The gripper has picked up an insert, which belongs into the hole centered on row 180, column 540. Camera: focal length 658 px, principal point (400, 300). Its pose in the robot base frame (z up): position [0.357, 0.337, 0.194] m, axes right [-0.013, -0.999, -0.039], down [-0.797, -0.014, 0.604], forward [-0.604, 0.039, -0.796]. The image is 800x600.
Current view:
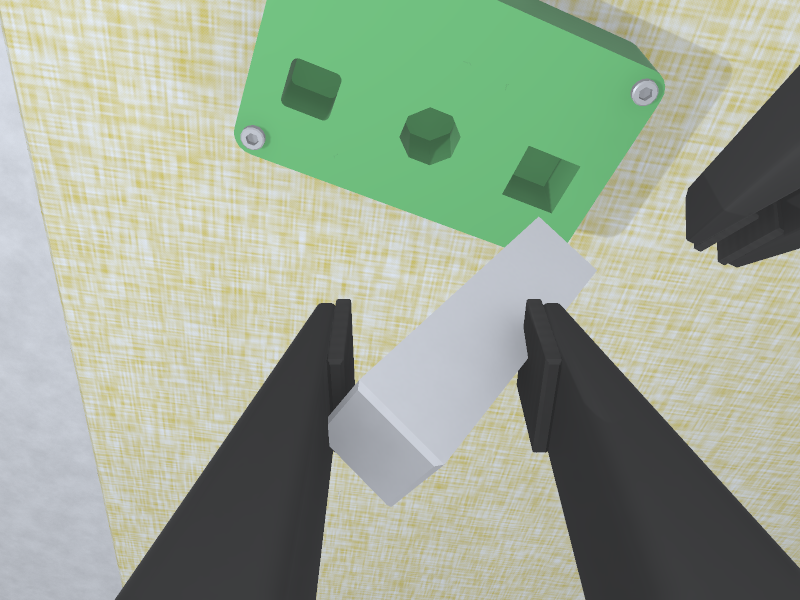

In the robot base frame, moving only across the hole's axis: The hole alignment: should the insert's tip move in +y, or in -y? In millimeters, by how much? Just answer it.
8.3 mm -y

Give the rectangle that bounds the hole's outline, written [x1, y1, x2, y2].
[501, 145, 580, 213]

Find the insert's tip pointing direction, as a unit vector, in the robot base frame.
[-0.09, -0.50, -0.86]

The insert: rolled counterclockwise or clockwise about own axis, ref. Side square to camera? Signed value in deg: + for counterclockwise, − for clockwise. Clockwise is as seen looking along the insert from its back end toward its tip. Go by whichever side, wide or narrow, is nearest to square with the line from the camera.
-2

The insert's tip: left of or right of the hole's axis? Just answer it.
left

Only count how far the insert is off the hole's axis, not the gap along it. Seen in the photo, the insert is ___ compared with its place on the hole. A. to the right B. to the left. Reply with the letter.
B

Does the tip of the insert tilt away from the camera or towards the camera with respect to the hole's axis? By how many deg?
16 degrees away

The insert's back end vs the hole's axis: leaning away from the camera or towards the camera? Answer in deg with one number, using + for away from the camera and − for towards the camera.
-16

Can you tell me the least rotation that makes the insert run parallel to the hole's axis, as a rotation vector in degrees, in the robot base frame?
[30, -5, 0]

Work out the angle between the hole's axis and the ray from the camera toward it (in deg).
28

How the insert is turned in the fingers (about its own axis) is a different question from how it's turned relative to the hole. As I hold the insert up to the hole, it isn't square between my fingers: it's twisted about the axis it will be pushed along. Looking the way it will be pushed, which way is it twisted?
Clockwise

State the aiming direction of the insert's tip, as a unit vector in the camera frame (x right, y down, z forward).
[0.54, -0.44, 0.72]

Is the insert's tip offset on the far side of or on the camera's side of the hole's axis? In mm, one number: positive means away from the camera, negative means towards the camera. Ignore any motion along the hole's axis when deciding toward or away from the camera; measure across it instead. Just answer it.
-14.4

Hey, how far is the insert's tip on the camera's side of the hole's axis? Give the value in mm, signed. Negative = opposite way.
14.4

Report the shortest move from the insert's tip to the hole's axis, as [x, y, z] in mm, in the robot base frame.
[-12.3, -8.3, 0.0]

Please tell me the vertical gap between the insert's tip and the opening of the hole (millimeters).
60.7

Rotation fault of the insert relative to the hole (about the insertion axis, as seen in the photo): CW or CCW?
CW

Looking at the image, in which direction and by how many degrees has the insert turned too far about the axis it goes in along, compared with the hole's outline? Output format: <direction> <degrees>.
clockwise 9

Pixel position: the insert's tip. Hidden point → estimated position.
(545, 265)

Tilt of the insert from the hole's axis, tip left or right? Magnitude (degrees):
26 degrees right

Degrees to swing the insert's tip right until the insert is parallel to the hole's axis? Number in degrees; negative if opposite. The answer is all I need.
-26

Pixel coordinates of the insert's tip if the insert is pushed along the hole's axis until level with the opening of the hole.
(514, 138)

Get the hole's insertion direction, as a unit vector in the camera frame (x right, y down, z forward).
[0.04, -0.60, 0.80]

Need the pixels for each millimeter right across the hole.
3.7
